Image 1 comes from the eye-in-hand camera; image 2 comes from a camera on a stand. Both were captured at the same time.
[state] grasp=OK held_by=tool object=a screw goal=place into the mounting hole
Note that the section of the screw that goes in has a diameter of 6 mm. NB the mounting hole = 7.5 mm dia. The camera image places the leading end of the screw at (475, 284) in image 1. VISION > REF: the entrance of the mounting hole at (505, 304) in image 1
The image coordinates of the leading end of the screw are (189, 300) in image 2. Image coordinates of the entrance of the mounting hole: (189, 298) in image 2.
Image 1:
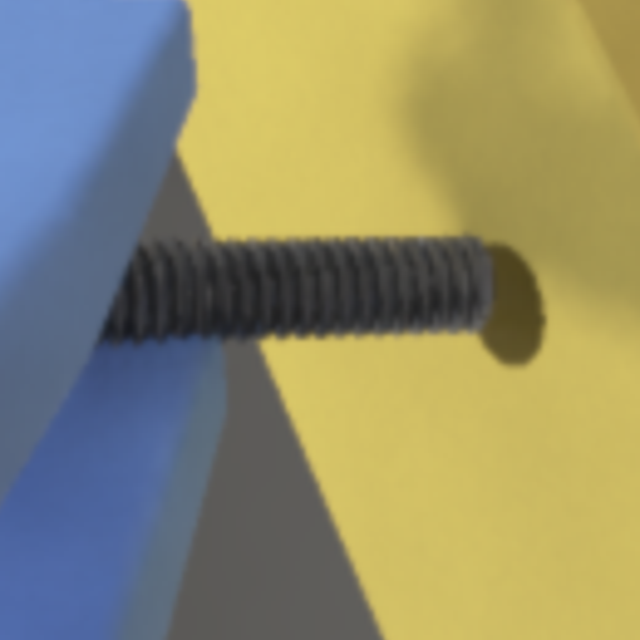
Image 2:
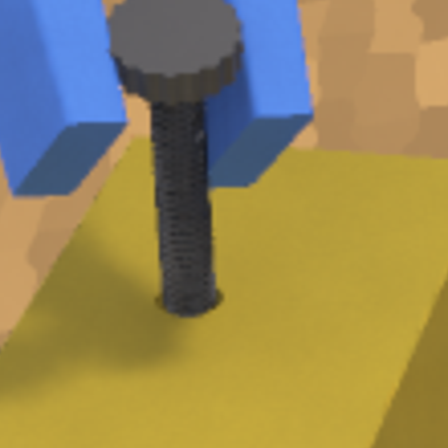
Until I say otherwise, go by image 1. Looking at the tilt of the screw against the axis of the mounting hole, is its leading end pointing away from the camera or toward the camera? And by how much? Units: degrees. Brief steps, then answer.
If it were straight, the screw would be seen about 54° from end-on
It's seen about 65° from end-on
Its tail end leans 65 - 54 = 11° away from the camera, so its leading end points toward the camera
Final answer: Toward, 11°

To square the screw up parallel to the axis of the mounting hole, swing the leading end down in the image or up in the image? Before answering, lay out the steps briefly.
Leading end at (475, 284)
20 mm back along its center line: (148, 292)
If it were straight, that would be at (182, 367)
The difference has a component of 83.5 px up in the image
At about 18.51 px/mm, that's 83.5 / 18.51 = 4.5 mm
Its tail end leans asin(4.5 / 20) = 13° that way, so its leading end points down in the image
Final answer: Up

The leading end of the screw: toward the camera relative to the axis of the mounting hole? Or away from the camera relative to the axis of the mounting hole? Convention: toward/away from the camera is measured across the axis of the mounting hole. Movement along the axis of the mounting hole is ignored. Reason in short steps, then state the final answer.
Image 1: leading end at (475, 284), mounting hole at (505, 304)
Image 2: leading end at (189, 300), mounting hole at (189, 298)
Let g be the gap along the axis, d the offset away from image 1's camera, and s the offset downward in image 1
s ≈ -1.7 mm
In image 1 it looks 1.4 mm out along the axis: 0.81 g + 0.59 d = 1.4
In image 2 it looks -0.2 mm out along the axis: 0.87 g - 0.28 d + 0.4 s = -0.2
Solving: g = 0.9 mm, d = 1.1 mm
Final answer: Away
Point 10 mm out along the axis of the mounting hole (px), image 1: (367, 345)
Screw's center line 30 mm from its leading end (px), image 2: (176, 100)
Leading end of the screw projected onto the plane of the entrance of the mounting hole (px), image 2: (189, 307)
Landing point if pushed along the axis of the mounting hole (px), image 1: (487, 280)

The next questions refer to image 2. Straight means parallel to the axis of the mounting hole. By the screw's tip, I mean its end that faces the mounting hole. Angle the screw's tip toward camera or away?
toward

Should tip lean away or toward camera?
toward
